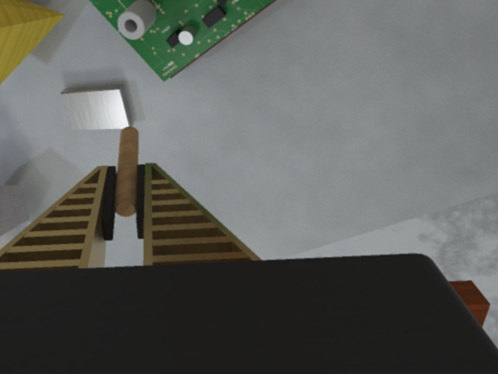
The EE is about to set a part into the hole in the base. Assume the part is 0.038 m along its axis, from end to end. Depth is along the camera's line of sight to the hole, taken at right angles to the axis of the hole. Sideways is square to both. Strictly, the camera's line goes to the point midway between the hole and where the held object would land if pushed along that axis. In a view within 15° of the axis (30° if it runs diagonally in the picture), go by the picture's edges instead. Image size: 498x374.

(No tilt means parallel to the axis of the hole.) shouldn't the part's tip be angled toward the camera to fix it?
yes

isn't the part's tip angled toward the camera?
no

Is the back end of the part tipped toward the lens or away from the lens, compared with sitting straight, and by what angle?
Toward the lens, 20°

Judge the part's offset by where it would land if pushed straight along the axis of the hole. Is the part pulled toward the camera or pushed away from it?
pulled

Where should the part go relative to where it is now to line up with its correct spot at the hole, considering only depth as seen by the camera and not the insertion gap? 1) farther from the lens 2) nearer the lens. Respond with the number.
1

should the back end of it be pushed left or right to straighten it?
left

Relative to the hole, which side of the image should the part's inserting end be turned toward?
Right

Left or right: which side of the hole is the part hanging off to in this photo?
right
